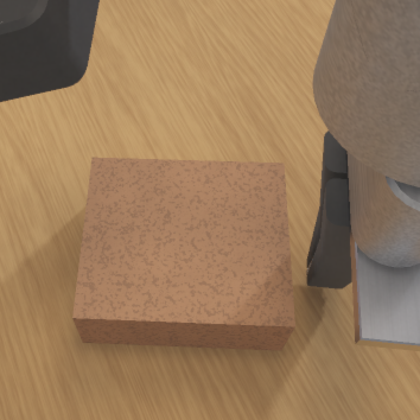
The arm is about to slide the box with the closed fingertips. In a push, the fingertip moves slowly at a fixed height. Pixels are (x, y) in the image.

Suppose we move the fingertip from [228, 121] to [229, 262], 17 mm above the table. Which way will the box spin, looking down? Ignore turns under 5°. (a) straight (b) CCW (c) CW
c
